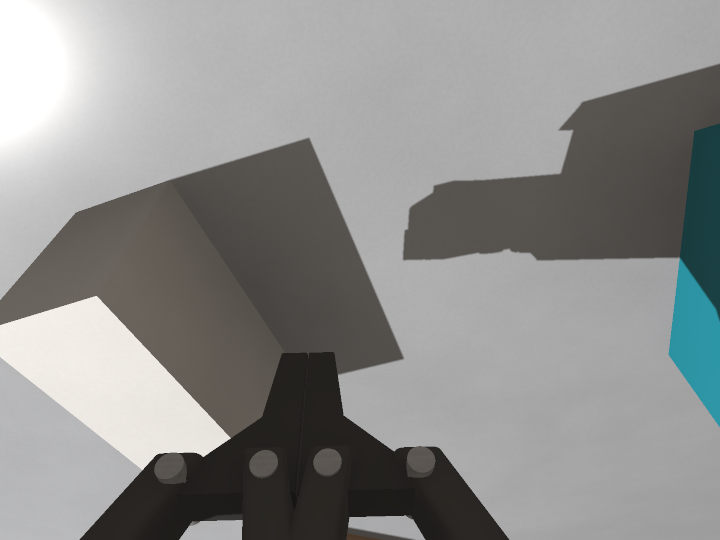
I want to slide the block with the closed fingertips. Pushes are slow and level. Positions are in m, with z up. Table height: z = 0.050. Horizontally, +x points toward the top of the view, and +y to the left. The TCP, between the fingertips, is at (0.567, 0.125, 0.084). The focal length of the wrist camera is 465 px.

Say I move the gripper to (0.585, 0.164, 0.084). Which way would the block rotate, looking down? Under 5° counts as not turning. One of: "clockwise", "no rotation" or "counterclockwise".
counterclockwise

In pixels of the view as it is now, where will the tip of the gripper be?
(98, 312)

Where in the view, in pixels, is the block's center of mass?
(186, 361)

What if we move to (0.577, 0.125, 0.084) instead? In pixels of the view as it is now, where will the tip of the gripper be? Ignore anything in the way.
(306, 335)

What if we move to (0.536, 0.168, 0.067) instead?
(167, 393)
